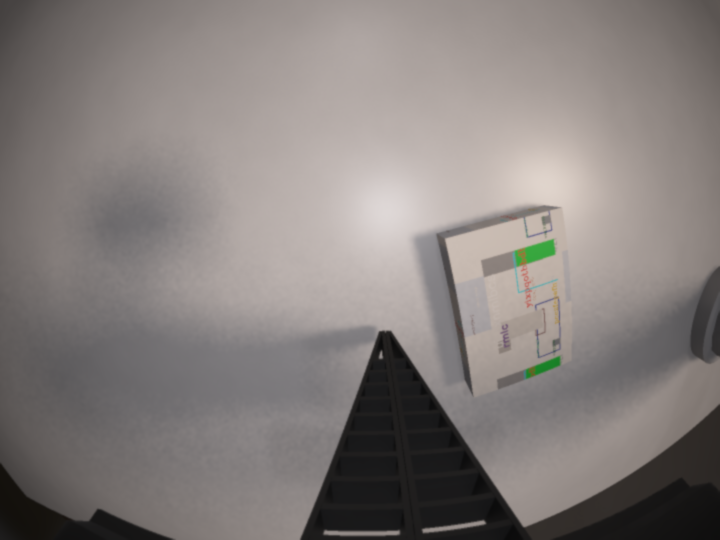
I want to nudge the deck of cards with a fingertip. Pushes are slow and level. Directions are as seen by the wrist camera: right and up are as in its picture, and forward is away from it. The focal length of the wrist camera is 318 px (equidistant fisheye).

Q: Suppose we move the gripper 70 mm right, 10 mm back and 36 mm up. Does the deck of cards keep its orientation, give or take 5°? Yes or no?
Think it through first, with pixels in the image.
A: The push goes from (384, 338) to (526, 264).
In the image, it goes mostly right.
The center of mass is at (513, 303).
The push's line passes above the center of mass.
Pushing right, above the center of mass, turns it clockwise.
Answer: No
